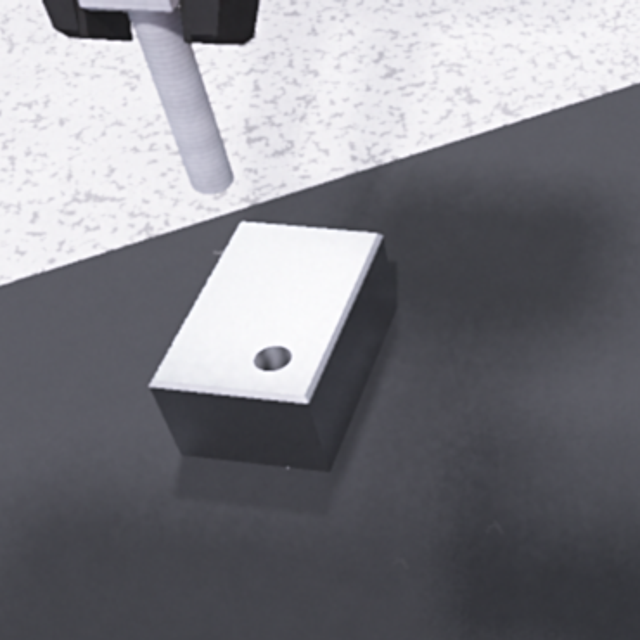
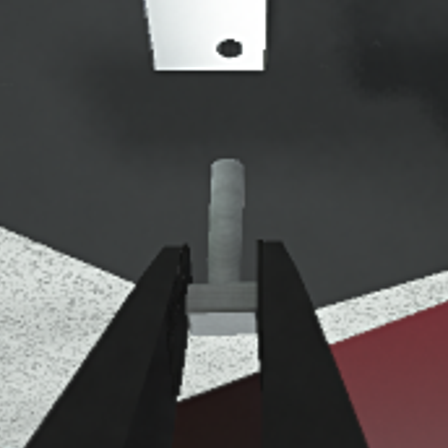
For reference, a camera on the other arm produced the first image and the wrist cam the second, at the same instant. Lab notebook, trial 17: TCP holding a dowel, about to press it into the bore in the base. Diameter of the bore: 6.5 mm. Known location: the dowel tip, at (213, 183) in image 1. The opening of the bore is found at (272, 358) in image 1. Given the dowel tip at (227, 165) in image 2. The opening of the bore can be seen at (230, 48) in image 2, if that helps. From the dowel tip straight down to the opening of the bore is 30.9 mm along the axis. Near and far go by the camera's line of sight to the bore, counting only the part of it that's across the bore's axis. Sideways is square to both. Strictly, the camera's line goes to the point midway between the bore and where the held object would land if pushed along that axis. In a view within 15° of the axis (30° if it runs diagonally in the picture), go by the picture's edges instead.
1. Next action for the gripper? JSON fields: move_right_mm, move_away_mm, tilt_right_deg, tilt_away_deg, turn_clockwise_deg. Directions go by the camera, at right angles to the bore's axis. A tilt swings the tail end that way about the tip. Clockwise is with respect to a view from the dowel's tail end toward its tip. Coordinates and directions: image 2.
{"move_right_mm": 0.0, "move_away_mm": -0.1, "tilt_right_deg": 0, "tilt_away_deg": 0, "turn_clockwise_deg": 0}
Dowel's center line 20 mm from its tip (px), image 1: (162, 34)
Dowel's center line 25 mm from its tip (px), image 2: (224, 294)
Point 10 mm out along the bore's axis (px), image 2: (229, 82)
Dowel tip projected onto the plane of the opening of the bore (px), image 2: (230, 49)
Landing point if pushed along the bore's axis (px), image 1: (272, 359)
